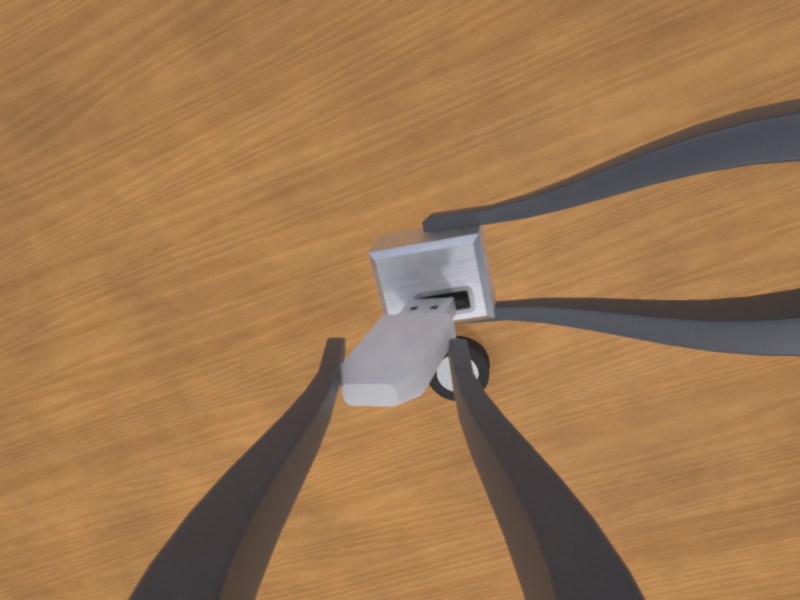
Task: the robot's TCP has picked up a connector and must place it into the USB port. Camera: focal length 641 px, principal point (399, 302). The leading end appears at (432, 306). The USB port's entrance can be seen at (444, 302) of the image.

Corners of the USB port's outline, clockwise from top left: (418, 297), (467, 289), (471, 308), (422, 315)
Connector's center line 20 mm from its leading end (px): (406, 343)
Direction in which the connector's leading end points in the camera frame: [0.34, -0.42, 0.84]
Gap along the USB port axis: 1 mm
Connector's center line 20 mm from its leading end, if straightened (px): (423, 341)
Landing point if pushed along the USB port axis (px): (433, 304)
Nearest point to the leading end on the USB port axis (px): (444, 304)
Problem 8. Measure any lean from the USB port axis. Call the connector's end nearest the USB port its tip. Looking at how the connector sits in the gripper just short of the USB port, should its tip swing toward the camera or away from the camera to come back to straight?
Its tip should swing 5° away from the camera.
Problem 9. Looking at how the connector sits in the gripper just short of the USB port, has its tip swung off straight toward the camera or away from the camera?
Its tip has swung 5° toward the camera.
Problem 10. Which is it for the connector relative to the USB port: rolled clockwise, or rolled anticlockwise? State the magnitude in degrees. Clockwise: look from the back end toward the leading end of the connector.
1° clockwise
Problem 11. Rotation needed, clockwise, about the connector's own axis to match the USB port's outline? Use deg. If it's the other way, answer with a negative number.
-1
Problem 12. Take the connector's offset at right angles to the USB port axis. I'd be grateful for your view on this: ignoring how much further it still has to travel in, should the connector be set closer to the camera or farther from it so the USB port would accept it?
closer
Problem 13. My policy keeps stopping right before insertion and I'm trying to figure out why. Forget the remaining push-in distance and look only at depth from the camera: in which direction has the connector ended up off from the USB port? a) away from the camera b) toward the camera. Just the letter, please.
a
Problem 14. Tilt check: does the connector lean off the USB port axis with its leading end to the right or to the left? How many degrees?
11° right
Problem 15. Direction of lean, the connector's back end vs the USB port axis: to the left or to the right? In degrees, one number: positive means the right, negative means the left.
-11
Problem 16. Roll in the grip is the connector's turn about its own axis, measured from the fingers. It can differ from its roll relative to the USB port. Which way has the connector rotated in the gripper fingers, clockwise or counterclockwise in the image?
Counterclockwise
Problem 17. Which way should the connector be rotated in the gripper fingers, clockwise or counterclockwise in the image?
Clockwise
